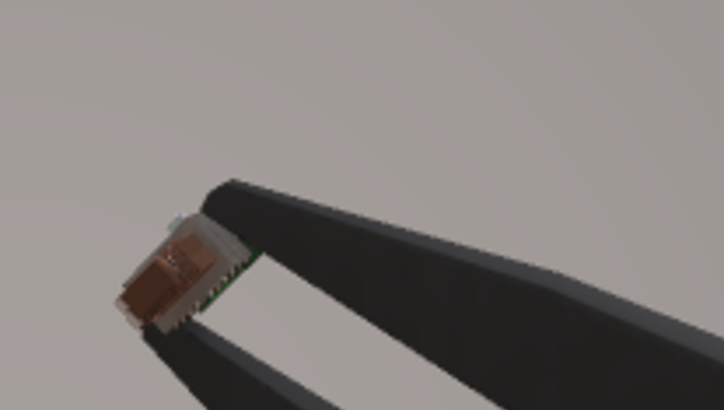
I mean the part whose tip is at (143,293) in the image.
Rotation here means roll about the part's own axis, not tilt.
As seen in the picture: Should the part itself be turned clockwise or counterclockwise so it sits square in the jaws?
counterclockwise
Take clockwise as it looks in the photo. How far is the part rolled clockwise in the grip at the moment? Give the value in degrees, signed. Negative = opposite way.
16
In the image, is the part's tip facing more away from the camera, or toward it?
toward
